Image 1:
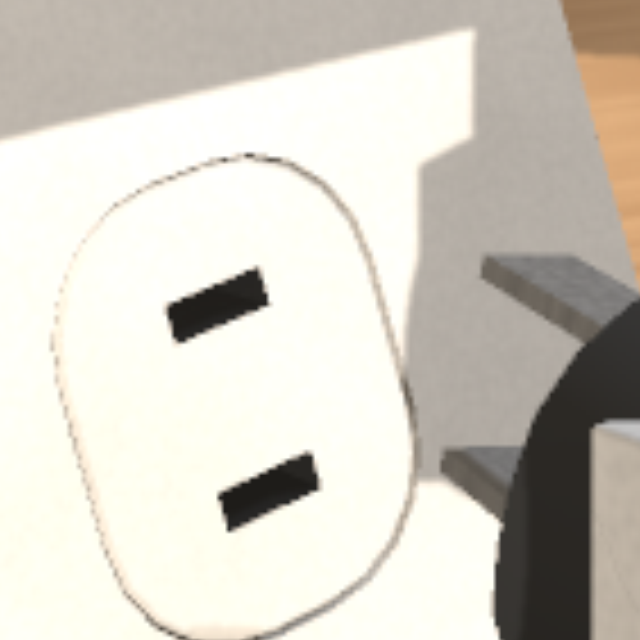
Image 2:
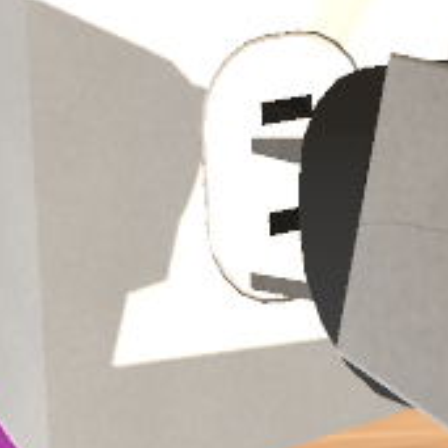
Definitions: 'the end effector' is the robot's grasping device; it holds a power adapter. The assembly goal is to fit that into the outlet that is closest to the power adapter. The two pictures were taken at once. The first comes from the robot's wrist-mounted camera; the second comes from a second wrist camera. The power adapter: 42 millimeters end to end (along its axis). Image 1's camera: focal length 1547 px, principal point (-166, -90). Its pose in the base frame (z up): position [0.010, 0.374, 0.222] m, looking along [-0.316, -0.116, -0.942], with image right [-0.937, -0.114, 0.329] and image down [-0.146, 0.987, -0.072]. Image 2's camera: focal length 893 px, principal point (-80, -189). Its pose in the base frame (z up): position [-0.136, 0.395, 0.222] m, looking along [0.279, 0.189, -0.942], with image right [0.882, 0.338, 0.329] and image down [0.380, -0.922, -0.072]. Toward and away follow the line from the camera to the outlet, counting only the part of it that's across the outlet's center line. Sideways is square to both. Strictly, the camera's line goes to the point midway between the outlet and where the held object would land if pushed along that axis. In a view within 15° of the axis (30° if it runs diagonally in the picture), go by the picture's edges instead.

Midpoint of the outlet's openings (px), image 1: (244, 398)
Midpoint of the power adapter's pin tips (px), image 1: (500, 359)
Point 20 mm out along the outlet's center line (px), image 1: (463, 483)
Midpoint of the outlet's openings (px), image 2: (291, 164)
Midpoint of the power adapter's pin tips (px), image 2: (271, 215)
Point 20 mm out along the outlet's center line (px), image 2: (439, 225)
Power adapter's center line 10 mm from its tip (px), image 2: (352, 223)
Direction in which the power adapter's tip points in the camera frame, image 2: [-0.42, 0.32, 0.85]
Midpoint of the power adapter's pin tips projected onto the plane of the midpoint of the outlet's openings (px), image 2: (207, 183)
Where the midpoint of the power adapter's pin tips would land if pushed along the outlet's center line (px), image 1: (386, 328)
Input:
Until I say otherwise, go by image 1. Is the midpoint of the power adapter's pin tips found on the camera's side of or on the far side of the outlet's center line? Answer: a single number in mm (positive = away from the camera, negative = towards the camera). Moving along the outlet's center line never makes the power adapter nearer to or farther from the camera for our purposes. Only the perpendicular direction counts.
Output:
9.5
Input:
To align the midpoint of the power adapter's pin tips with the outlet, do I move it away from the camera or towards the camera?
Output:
Towards
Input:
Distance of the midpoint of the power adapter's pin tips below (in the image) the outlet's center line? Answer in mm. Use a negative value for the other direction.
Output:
-7.2
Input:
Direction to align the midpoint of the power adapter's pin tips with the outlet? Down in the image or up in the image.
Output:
Down
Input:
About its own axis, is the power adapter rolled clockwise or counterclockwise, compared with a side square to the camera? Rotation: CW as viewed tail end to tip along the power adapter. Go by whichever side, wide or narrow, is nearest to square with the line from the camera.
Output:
Counterclockwise
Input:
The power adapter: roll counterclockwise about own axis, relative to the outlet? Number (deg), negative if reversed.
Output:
-19
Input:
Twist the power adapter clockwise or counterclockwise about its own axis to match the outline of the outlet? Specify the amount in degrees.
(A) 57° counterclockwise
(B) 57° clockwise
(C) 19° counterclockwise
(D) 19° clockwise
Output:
C
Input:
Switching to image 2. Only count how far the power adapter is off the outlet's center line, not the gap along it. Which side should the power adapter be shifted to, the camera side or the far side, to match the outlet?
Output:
The far side, 10.3 mm.
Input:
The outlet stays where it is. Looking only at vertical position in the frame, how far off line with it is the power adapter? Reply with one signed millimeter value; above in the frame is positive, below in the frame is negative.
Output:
-5.9 mm
